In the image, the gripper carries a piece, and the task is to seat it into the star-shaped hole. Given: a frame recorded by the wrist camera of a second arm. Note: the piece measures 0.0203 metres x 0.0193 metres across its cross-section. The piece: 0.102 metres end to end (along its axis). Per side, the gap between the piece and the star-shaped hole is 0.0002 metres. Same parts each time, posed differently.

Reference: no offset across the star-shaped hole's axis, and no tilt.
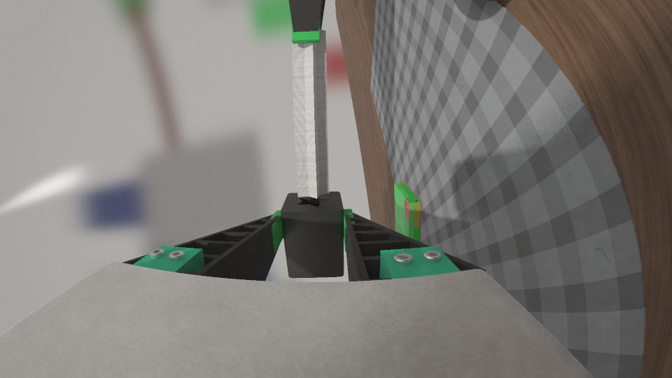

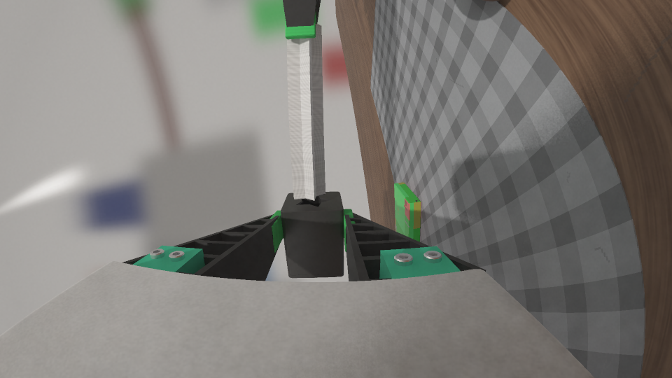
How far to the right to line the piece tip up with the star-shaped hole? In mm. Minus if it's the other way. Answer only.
3
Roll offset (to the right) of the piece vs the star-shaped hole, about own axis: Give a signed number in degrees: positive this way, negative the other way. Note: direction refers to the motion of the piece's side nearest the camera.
5
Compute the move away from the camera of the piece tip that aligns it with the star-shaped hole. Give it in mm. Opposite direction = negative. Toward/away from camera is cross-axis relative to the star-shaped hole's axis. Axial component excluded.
5
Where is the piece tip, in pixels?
(308, 195)
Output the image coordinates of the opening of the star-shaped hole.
(312, 200)

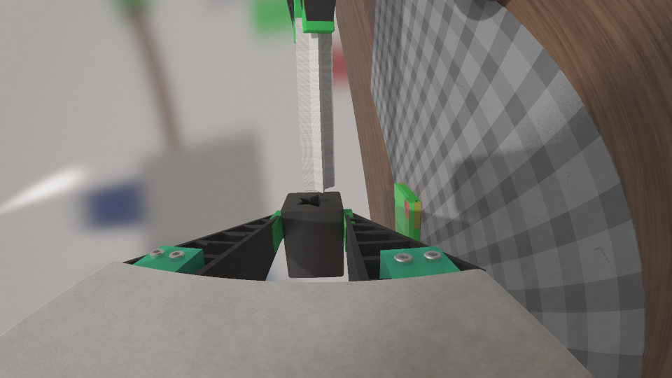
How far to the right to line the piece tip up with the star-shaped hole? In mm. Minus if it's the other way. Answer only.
-4
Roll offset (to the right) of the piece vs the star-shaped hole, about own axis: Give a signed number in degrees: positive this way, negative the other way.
-1
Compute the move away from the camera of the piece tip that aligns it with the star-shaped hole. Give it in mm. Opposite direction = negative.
-2
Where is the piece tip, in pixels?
(318, 187)
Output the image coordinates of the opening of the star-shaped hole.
(312, 200)

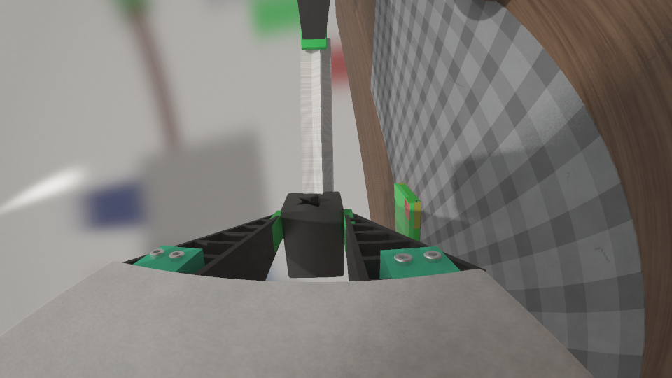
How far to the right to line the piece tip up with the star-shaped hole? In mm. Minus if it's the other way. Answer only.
-3
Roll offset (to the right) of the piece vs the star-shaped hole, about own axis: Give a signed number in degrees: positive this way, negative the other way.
2
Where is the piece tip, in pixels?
(317, 192)
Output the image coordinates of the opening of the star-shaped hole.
(312, 200)

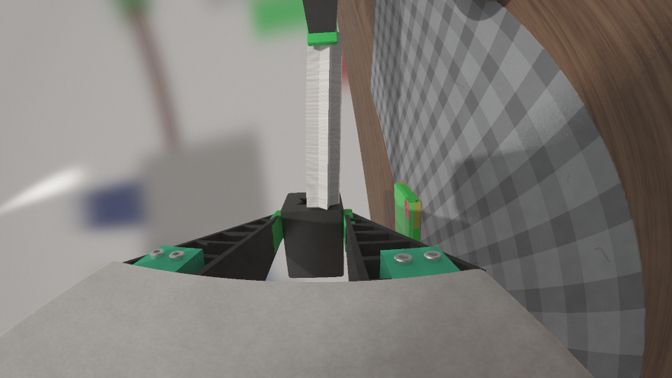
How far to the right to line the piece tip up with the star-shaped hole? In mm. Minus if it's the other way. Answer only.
-5
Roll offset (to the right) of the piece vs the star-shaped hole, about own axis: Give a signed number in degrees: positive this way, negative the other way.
0
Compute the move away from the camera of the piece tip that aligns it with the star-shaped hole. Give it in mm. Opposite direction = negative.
9
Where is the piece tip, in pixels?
(321, 204)
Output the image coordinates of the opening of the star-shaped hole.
(312, 200)
